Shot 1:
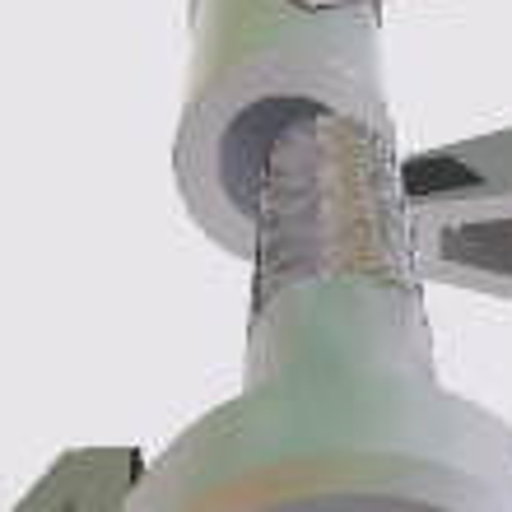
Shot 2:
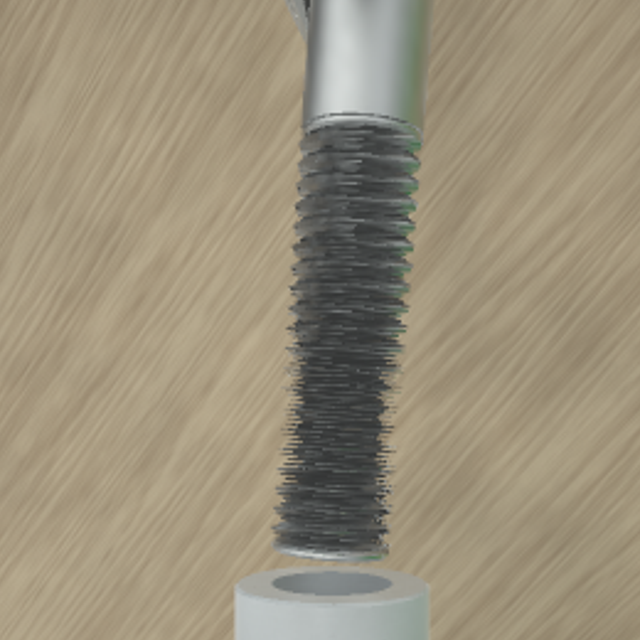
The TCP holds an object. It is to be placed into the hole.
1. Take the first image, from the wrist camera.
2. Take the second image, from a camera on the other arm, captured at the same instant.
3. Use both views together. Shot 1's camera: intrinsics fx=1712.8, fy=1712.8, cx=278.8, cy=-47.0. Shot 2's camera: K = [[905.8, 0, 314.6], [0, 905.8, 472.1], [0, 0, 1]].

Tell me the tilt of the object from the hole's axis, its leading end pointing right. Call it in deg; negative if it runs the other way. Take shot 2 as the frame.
-4
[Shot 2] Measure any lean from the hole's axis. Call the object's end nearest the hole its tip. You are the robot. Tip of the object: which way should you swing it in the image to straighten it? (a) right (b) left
a
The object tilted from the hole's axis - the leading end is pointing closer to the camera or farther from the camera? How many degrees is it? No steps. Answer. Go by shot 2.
1° closer
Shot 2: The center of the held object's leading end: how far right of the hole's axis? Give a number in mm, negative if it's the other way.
-0.3
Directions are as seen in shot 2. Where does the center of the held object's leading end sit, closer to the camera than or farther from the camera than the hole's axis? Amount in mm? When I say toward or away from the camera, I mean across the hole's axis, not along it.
4.9 mm closer
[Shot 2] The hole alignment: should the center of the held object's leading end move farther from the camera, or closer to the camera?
farther
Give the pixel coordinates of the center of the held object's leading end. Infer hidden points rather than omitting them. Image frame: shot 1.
[330, 179]
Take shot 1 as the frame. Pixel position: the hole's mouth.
[287, 162]
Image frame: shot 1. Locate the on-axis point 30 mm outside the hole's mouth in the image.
[288, 270]
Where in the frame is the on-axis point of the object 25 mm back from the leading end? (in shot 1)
[334, 254]
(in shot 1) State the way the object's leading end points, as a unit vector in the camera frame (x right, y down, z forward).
[0.02, -0.16, 0.99]
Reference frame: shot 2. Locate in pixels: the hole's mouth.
[332, 582]
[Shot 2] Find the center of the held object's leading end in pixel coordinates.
[329, 552]
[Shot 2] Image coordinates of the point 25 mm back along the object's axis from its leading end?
[344, 359]
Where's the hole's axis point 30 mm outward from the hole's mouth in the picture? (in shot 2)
[332, 360]
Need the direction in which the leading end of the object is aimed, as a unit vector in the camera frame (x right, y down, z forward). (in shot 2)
[-0.07, 1.00, 0.06]
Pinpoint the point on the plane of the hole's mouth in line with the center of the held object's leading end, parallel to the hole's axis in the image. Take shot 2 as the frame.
[329, 590]
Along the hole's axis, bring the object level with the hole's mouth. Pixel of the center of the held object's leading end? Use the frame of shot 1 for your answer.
[329, 164]
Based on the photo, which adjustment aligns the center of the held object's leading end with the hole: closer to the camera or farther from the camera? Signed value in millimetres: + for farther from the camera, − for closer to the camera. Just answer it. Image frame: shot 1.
-0.5
